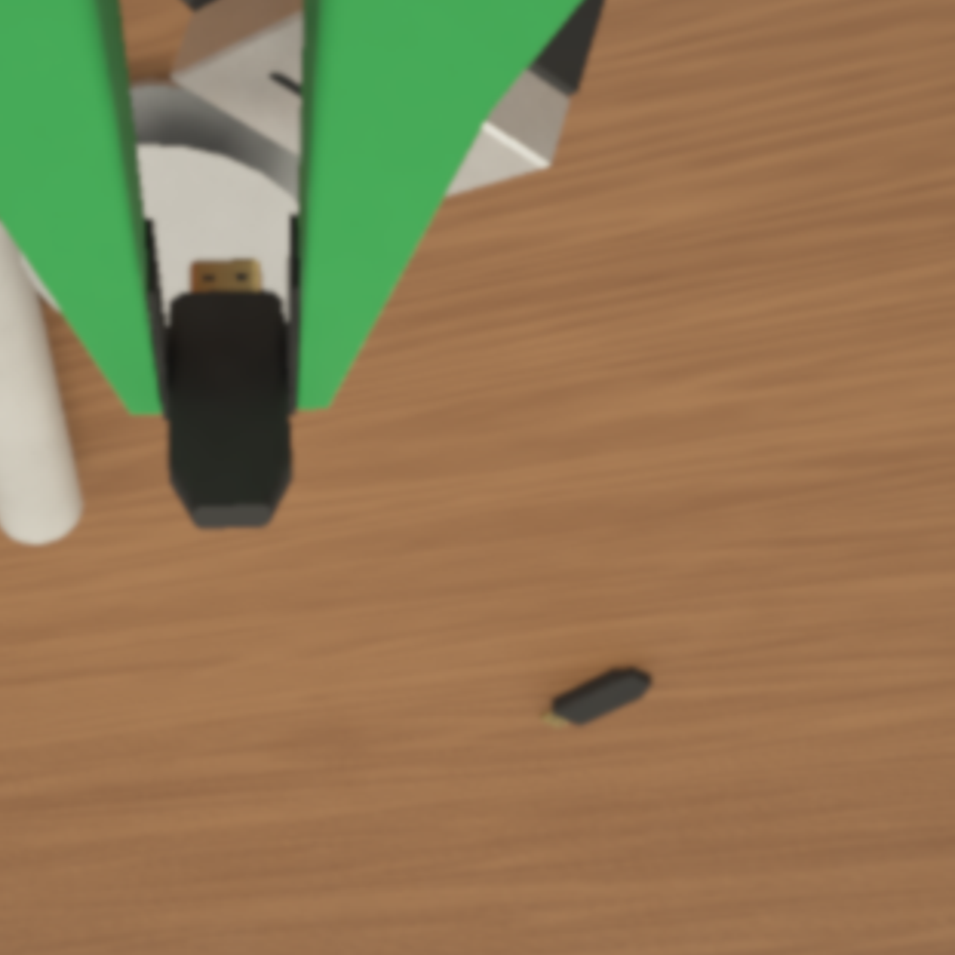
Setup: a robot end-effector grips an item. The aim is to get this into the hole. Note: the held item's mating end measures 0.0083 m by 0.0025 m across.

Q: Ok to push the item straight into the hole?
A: Not yet. Tilt the item's rear end 14° left and 29° farther from the camera, pivoting on its tip. Twist it 38° clockwise, as seen from its rear end. Shift the item 1.7 mm right and 3.9 mm closer to the camera. Then push it straight in.
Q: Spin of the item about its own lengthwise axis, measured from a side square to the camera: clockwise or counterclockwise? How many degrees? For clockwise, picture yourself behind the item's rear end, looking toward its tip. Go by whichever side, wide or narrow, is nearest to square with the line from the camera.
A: counterclockwise, 1°
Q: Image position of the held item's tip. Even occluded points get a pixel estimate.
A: (225,265)
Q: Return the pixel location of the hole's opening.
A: (299,90)
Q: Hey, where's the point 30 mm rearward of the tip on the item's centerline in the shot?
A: (230,465)
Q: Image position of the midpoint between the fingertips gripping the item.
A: (228,384)
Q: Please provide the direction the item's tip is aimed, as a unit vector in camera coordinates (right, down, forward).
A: [-0.04, -0.78, 0.62]
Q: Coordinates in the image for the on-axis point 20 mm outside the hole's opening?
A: (247,246)
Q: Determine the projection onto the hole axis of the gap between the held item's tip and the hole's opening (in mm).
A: 21.6 mm
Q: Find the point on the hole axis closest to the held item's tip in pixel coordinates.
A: (243,259)
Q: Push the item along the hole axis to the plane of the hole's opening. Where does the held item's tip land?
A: (281,100)
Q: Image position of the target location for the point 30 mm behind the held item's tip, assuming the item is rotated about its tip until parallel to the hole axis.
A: (142,508)
